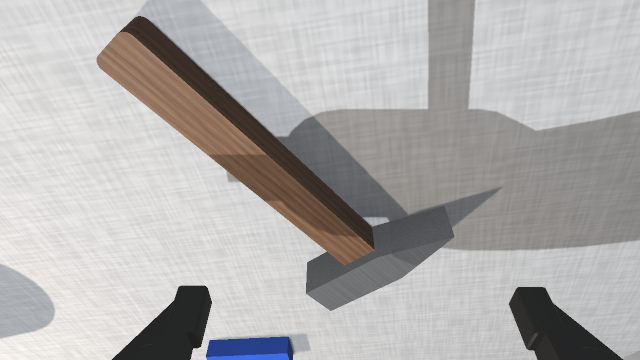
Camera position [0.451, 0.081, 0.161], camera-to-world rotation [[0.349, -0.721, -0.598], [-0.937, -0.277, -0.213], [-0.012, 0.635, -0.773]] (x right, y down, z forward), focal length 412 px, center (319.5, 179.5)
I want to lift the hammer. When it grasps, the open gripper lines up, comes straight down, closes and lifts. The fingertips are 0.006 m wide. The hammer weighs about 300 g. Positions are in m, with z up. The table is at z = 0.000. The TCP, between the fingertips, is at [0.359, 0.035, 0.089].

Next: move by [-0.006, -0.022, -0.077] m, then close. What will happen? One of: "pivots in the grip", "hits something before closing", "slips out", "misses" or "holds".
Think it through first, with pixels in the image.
Open fingertips: [291, 168] and [484, 168]
Their height above the table: 0.012 m
Way in: a finger hits the hammer at [282, 167].
Answer: hits something before closing
